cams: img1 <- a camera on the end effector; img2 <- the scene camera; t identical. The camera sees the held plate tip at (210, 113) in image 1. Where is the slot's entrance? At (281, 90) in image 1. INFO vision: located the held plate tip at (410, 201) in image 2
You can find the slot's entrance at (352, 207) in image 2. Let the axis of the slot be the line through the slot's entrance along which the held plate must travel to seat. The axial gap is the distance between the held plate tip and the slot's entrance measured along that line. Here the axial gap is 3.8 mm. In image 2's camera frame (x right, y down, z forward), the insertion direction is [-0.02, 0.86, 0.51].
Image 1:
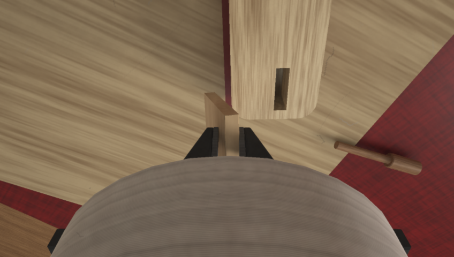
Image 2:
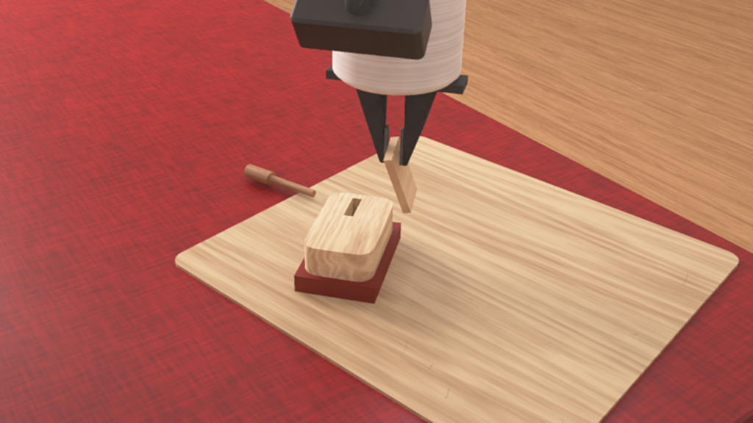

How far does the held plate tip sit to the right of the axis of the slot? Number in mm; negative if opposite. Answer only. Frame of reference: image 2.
39

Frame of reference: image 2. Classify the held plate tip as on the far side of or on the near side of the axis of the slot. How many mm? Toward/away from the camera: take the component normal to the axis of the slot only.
3 mm to the far side

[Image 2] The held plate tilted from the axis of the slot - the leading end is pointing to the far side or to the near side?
far side

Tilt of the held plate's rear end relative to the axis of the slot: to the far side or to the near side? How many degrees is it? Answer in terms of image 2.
13° to the near side
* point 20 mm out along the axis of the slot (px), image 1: (287, 109)
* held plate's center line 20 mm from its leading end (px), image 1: (217, 124)
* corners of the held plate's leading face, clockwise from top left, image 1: (203, 92), (214, 92), (216, 133), (206, 134)
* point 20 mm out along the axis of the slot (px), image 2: (352, 181)
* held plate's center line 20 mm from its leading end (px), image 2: (402, 180)
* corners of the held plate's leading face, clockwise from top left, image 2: (409, 189), (417, 189), (410, 213), (403, 213)
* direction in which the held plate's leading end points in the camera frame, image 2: [0.28, 0.70, 0.66]
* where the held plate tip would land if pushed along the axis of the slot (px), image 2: (410, 206)
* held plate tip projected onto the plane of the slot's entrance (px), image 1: (210, 110)

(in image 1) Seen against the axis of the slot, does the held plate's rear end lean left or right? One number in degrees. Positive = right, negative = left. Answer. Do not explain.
15
